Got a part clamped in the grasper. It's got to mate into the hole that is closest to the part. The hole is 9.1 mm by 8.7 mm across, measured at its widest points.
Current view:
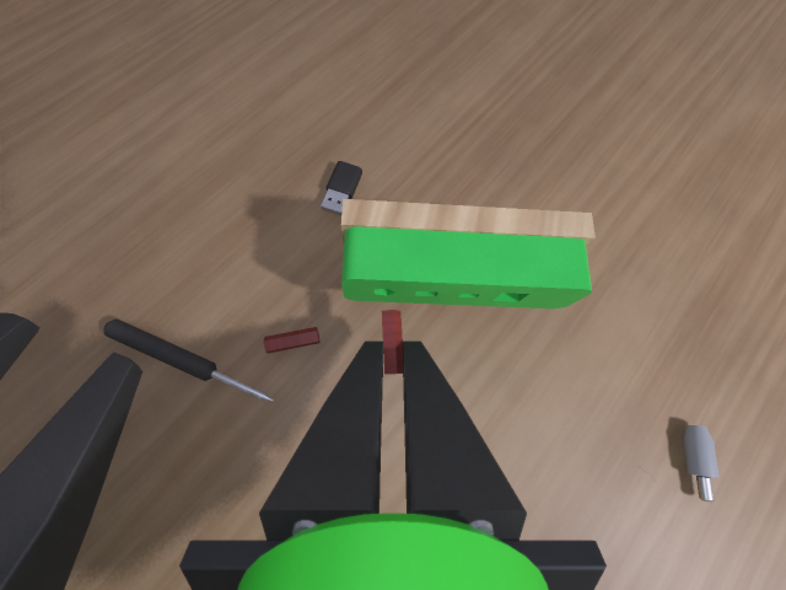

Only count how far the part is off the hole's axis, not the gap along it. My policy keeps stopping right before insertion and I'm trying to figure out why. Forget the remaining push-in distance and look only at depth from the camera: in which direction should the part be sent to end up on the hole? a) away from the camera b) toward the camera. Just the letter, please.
b

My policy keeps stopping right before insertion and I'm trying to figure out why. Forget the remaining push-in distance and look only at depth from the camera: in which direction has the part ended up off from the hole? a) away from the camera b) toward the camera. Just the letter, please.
a

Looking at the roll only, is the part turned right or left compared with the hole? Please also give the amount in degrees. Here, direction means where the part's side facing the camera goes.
Hard to tell from this view: probably between 17° left and 12° right. A closer look or another angle would help.
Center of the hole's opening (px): (383, 292)
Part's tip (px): (390, 311)
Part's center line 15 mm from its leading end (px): (392, 347)
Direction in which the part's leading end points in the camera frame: [-0.05, -0.97, 0.22]
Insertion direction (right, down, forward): [0.02, -0.95, 0.30]
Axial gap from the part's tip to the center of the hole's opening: 7.1 mm
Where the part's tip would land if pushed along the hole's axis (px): (390, 295)
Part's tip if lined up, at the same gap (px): (383, 308)
